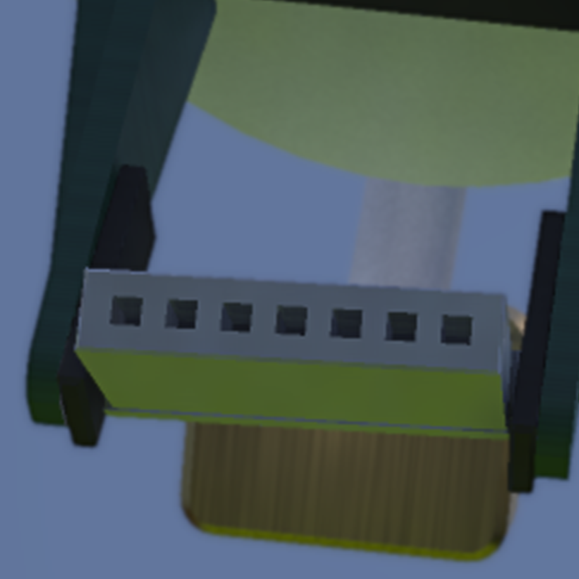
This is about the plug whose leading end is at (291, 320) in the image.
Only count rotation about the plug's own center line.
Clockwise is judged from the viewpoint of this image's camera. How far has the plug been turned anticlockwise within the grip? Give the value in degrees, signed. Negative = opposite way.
3
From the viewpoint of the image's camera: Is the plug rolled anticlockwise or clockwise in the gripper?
anticlockwise
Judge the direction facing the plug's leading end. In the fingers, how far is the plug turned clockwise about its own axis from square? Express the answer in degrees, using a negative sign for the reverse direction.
-3
